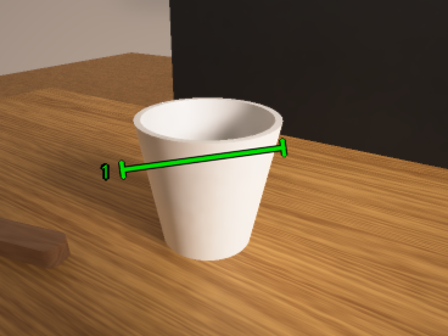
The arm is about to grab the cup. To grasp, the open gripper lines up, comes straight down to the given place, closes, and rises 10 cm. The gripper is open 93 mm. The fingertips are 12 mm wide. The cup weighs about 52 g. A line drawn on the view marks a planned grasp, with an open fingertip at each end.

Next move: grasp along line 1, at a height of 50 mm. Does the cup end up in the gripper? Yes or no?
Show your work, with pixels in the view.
Open fingertips: (122, 169) and (283, 147)
Way in: clear.
The fingers overlap it by 23 mm from their tips.
Width at the pads: 75 mm
Once gripped, the pads press on it head-on.
Weight: about 52 g
Center of mass: (207, 184), 3 mm horizontally from the middle of where it's gripped
The pads can hold that.
Answer: Yes
